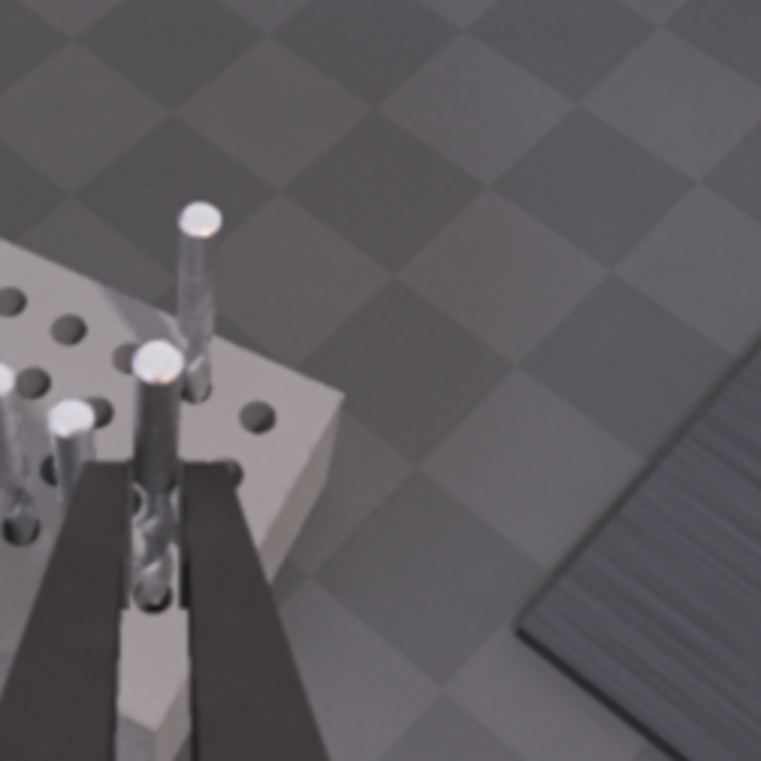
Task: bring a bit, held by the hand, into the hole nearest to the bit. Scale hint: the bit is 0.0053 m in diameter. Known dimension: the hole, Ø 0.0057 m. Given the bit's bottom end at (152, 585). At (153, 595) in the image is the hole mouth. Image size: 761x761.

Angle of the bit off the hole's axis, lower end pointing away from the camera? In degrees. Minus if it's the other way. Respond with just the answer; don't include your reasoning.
-1
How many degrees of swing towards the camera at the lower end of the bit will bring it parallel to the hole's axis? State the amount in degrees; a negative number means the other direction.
-1
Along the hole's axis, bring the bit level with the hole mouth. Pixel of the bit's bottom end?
(153, 605)
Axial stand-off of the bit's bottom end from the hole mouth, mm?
7 mm
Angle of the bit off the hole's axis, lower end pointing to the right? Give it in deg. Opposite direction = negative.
-1
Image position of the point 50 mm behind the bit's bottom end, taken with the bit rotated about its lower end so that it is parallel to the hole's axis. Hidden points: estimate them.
(151, 402)
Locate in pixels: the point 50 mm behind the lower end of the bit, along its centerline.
(157, 391)
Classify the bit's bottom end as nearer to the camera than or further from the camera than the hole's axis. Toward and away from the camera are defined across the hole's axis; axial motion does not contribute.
Nearer
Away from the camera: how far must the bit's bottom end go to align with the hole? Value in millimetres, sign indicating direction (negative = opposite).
2
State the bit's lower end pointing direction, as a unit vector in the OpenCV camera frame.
[0.01, 0.50, 0.87]
